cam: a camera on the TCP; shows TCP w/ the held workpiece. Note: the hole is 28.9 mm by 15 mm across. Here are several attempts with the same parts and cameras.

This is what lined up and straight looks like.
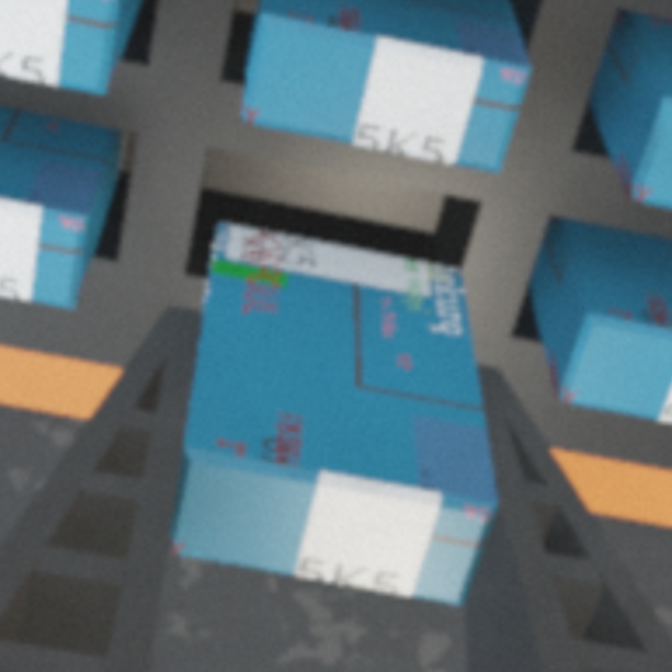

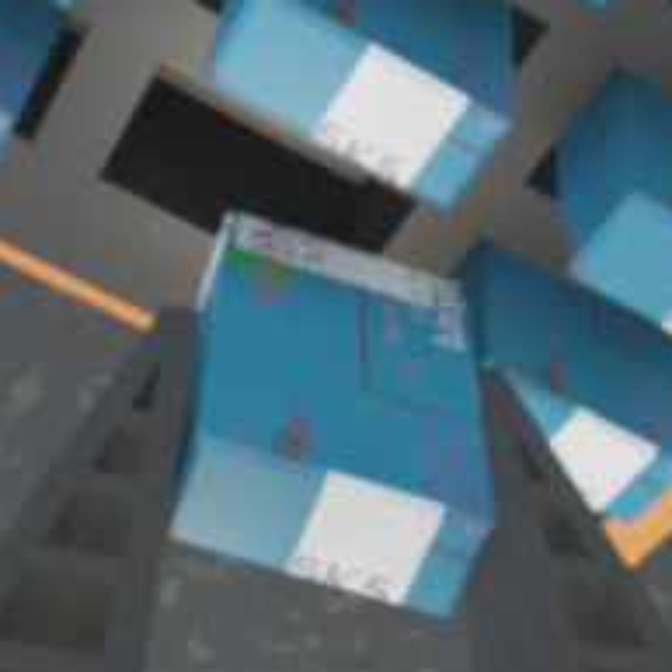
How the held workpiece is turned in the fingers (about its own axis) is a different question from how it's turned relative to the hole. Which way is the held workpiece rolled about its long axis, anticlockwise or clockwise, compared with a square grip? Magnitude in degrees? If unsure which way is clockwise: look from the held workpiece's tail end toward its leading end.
Clockwise, 7 deg
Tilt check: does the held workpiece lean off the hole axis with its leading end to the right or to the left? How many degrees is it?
Left, 3 deg
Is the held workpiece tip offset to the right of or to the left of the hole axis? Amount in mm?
Right, 8.9 mm
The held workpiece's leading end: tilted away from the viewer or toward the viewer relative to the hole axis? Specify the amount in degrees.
Away, 9 deg
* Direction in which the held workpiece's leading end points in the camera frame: [0.04, -0.53, 0.85]
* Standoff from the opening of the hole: 6.9 mm

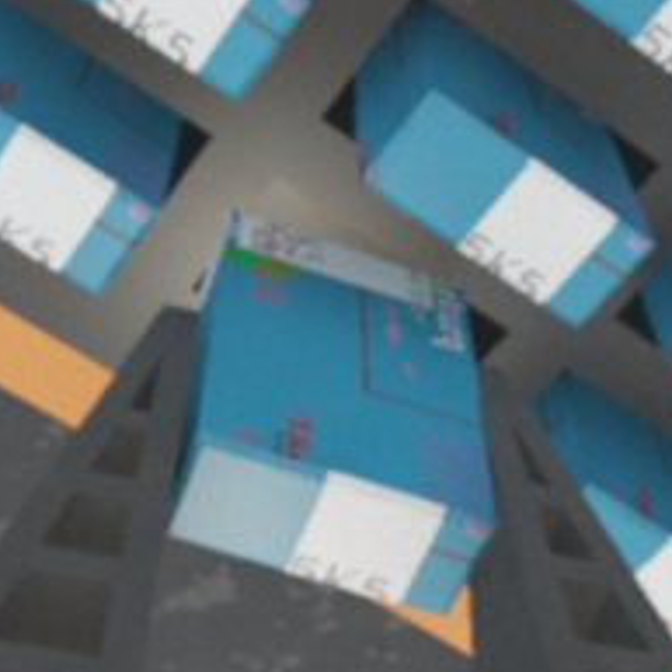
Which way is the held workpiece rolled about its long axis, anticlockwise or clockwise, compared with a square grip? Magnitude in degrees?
Clockwise, 8 deg
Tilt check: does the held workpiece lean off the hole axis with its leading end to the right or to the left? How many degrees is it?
0 deg
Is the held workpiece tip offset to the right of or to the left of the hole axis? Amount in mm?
Left, 2.2 mm
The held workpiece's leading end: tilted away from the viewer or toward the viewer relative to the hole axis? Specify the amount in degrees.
0 deg
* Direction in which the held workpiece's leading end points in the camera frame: [0.04, -0.53, 0.85]
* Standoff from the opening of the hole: 1.3 mm

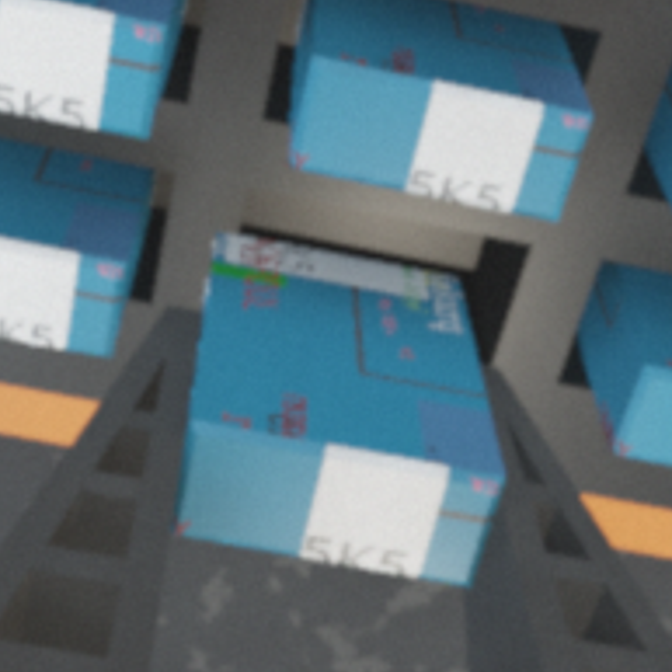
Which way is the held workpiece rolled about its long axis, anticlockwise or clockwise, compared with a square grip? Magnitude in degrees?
0 deg
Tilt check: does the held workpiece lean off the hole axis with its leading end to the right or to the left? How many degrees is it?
Left, 1 deg
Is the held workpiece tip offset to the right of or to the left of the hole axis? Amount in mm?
Left, 4.6 mm
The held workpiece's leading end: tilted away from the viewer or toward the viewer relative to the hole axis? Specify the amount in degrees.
Away, 5 deg
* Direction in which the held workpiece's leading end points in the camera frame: [0.02, -0.46, 0.89]
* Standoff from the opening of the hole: 4.1 mm

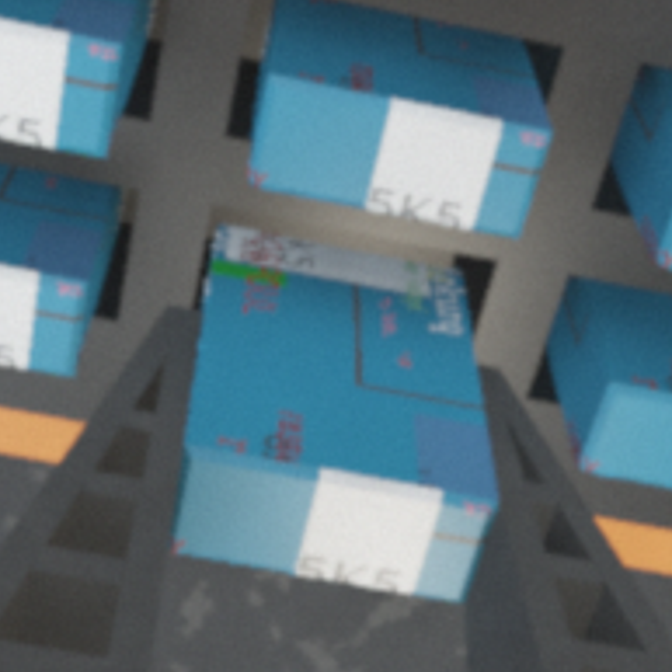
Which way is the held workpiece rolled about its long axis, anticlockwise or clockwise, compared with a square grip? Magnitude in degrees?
0 deg
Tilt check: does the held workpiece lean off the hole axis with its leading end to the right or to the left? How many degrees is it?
0 deg
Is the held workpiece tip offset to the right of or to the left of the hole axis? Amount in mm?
Left, 1.0 mm
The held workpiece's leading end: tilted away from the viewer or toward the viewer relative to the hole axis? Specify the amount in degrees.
0 deg
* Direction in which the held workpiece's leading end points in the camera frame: [0.04, -0.53, 0.85]
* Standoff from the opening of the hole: 2.3 mm
